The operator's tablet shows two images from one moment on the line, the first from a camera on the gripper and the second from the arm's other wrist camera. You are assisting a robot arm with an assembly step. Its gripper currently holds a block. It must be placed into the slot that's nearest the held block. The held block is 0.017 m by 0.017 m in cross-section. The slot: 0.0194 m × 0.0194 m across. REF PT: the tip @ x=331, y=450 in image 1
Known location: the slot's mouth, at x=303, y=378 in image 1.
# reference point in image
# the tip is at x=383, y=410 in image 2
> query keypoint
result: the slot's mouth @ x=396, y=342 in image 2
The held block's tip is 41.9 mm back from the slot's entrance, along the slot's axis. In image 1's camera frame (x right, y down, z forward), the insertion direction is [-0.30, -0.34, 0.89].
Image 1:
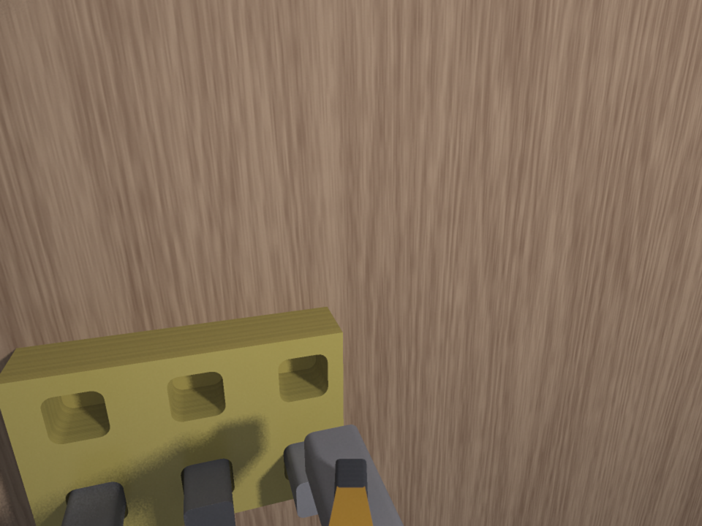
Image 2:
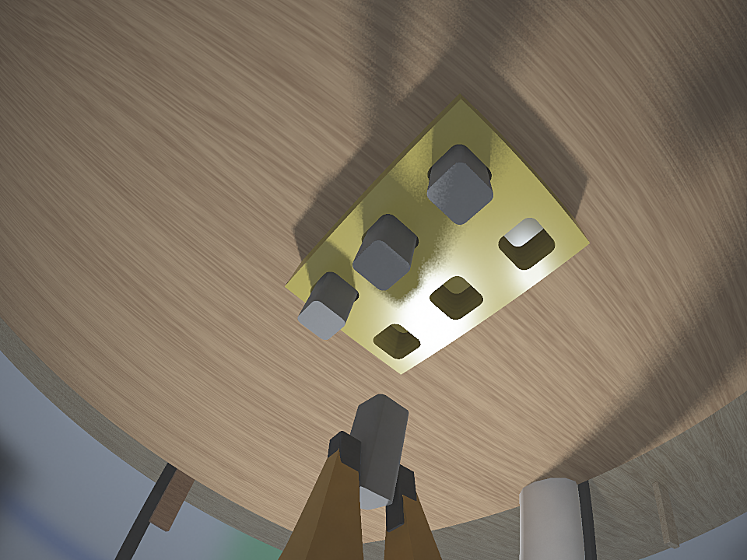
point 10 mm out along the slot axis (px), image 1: x=309, y=393
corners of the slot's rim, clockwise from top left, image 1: x=277, y=360, x=327, y=352, x=328, y=394, x=280, y=403
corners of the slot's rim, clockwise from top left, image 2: x=369, y=340, x=395, y=320, x=424, y=343, x=397, y=361
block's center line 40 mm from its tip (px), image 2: x=362, y=495
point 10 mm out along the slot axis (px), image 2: x=393, y=356
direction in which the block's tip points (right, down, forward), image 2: [0.20, -0.55, 0.81]
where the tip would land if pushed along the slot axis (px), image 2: x=398, y=342
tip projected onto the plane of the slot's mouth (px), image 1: x=303, y=376
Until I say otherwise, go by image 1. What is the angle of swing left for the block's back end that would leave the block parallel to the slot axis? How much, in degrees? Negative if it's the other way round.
0
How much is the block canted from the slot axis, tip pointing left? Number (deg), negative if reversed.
0
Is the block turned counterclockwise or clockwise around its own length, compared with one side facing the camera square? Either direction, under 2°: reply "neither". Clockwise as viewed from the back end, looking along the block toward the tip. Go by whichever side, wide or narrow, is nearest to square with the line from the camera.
clockwise
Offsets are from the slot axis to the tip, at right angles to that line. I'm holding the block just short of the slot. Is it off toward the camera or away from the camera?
It's off toward the camera.
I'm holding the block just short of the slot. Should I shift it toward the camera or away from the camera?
I should shift it away from the camera.
